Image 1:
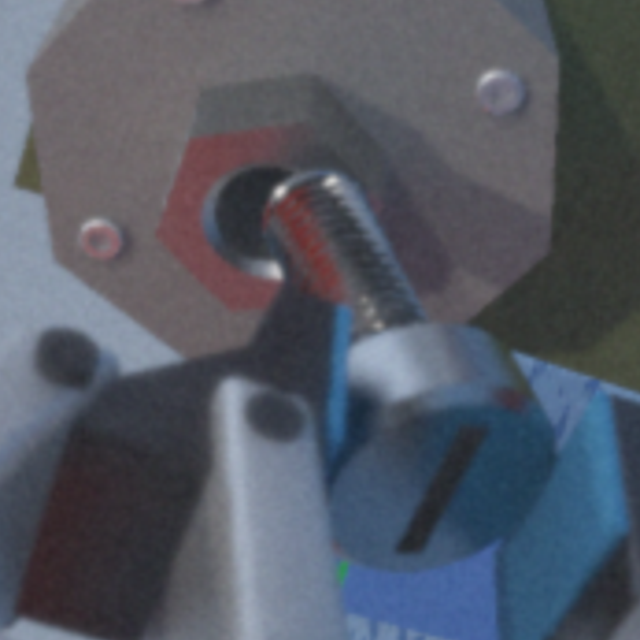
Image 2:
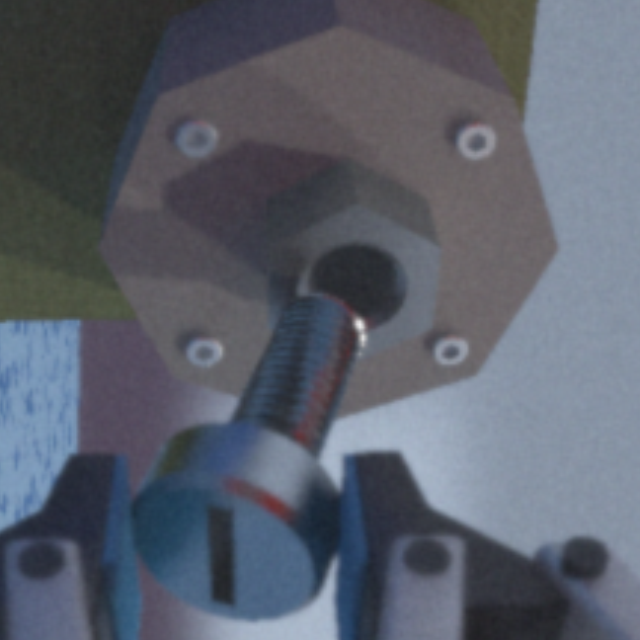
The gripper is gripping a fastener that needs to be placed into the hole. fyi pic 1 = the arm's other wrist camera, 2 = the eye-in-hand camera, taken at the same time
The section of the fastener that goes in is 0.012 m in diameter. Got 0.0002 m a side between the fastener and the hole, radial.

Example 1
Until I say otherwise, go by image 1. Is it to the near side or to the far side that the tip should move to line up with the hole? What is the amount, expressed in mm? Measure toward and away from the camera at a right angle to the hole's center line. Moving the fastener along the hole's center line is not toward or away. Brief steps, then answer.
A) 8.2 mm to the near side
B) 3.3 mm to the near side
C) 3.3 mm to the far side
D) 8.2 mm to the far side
Image 1: tip at [313, 212], hole at [267, 220]
Image 2: tip at [323, 328], hole at [353, 288]
Let g be the gap along the axis, d the offset away from image 1's camera, and s the offset to the right in image 1
s ≈ 5.0 mm
In image 1 it looks -1.5 mm out along the axis: 0.5 g + 0.86 d - 0.03 s = -1.5
In image 2 it looks 4.6 mm out along the axis: 0.56 g - 0.83 d + 0.05 s = 4.6
Solving: g = 2.9 mm, d = -3.3 mm
=> C
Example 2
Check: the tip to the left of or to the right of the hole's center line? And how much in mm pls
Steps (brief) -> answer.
Tip at [313, 212], hole at [267, 220]
Gap along the axis ≈ 2.9 mm
Pushed straight in, it lands at [315, 199]
Its miss has a component of 44.8 px right
Scale that way ≈ 8.96 px/mm
Offset = 44.8 / 8.96 = 5.0 mm
=> right, 5.0 mm
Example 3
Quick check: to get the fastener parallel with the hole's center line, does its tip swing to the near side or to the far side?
far side
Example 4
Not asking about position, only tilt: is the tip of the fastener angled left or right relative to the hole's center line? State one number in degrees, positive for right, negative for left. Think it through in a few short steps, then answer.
Tip at [313, 212]
30 mm back along its center line: [395, 392]
If it were straight, that would be at [300, 375]
The difference has a component of 97.6 px right
At about 10.81 px/mm, that's 97.6 / 10.81 = 9.0 mm
Its rear end leans asin(9.0 / 30) = 17° that way, so its tip points left
=> -17
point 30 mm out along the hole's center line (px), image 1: [245, 379]
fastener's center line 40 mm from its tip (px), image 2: [231, 536]
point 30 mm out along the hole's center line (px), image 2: [374, 435]
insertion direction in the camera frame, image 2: [0.00, -0.68, 0.74]
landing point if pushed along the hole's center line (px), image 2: [321, 315]
